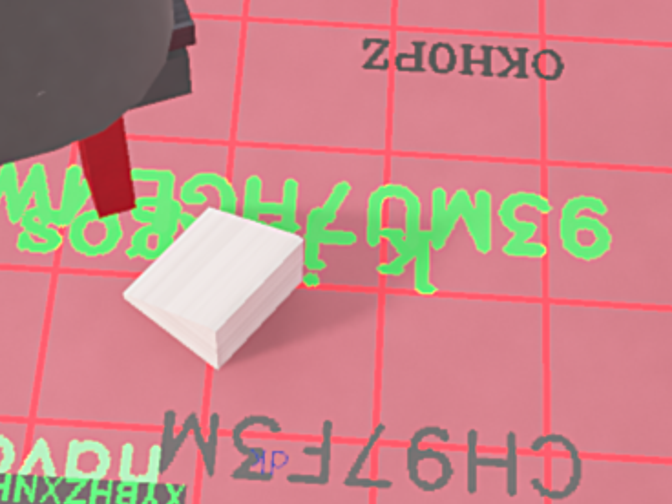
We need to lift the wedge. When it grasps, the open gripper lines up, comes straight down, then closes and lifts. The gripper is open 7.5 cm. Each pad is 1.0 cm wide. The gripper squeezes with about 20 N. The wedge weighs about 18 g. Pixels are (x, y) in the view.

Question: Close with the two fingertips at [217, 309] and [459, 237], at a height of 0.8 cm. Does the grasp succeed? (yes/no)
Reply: no
